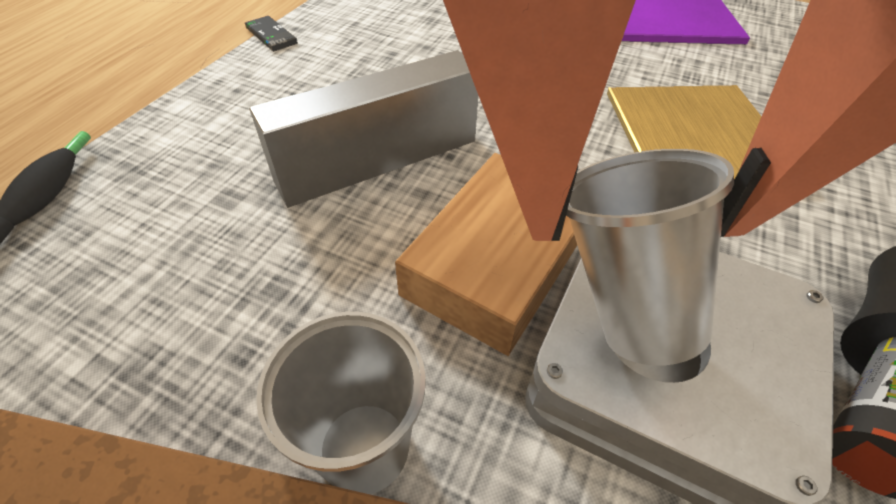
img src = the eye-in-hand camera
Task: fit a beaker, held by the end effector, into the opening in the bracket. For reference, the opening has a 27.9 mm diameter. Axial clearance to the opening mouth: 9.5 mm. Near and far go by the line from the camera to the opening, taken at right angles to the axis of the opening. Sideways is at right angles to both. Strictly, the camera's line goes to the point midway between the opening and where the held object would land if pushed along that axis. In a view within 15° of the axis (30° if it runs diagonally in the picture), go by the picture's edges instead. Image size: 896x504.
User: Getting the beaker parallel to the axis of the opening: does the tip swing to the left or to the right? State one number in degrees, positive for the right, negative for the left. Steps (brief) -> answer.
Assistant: Tip at (656, 331)
30 mm back along its center line: (644, 225)
If it were straight, that would be at (706, 254)
The difference has a component of 70.2 px to the left
At about 5.04 px/mm, that's 70.2 / 5.04 = 13.9 mm
Its tail end leans asin(13.9 / 30) = 28° that way, so its tip points to the right
=> -28
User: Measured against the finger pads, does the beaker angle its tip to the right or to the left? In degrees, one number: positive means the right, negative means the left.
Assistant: 15
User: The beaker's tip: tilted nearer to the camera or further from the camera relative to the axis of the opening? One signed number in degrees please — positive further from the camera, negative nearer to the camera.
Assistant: -7
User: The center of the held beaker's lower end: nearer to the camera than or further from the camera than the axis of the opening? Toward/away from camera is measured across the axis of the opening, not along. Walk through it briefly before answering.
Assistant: Tip at (656, 331), opening at (656, 334)
Gap along the axis ≈ 9.5 mm
Pushed straight in, it lands at (643, 350)
Its miss has a component of 20.4 px nearer to the camera
Scale that way ≈ 3.01 px/mm
Offset = 20.4 / 3.01 = 6.8 mm
=> Nearer
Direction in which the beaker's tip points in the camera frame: [0.27, 0.86, 0.44]
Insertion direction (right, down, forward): [-0.02, 0.64, 0.77]
